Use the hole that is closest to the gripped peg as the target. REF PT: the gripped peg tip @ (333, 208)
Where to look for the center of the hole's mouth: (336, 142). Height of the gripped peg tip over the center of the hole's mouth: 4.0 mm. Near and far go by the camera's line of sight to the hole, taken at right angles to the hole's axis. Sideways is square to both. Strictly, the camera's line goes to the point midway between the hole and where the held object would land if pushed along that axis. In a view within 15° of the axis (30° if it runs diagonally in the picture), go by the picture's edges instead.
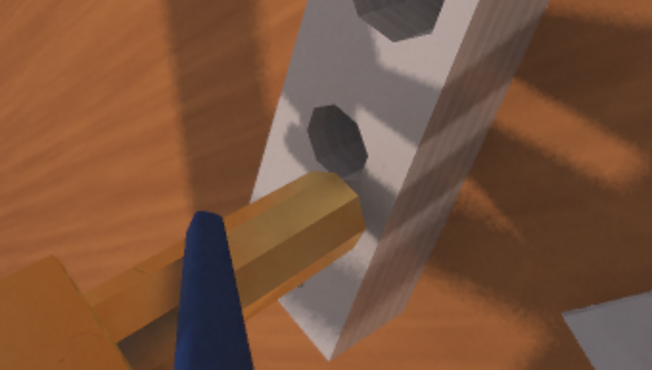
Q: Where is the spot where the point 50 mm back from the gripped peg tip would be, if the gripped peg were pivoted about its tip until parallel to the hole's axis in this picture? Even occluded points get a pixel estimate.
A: (104, 324)

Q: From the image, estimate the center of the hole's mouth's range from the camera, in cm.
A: 15.5 cm

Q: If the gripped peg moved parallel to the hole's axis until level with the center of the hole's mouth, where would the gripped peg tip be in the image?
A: (348, 200)

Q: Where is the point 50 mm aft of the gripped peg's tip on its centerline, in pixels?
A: (124, 334)

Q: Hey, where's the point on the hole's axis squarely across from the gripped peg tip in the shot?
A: (321, 149)

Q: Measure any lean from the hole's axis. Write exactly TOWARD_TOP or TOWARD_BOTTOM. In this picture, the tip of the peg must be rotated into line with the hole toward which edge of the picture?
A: TOWARD_BOTTOM

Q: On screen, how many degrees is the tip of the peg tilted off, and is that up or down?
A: 3°, up

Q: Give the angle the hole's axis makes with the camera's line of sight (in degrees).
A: 49 deg

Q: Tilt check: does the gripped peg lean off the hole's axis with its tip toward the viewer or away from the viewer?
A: Away

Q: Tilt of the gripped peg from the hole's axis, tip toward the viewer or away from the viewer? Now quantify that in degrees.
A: Away, 6 deg

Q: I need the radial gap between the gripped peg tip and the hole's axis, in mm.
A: 11 mm
